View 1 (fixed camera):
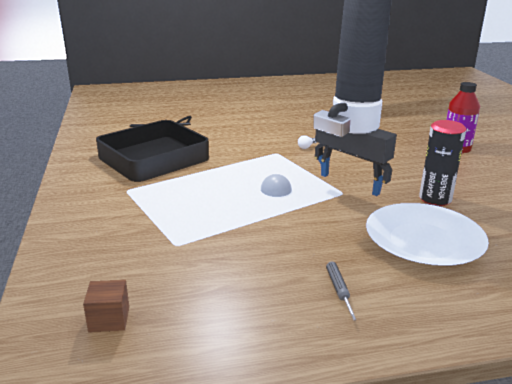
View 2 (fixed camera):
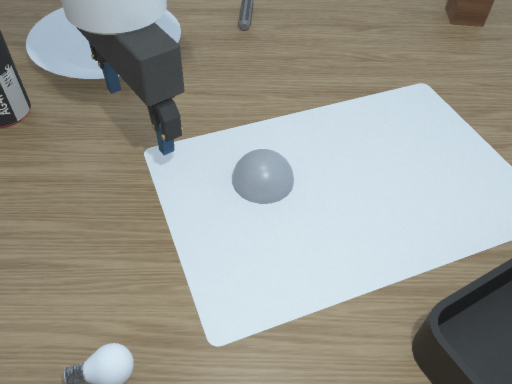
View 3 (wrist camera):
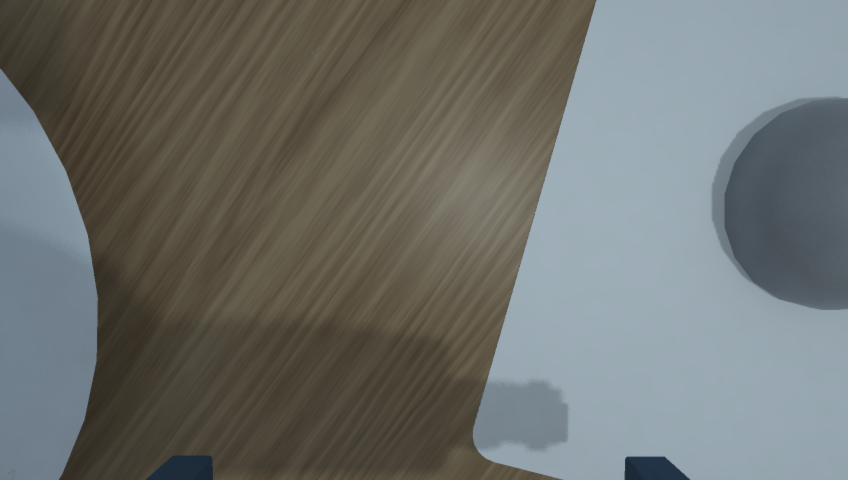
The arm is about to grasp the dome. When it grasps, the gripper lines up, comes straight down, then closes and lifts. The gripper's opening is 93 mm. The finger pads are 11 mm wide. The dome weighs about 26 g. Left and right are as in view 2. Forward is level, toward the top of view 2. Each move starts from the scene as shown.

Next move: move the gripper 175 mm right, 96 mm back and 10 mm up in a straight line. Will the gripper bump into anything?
No

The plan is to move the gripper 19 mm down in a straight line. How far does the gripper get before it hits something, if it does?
All the way
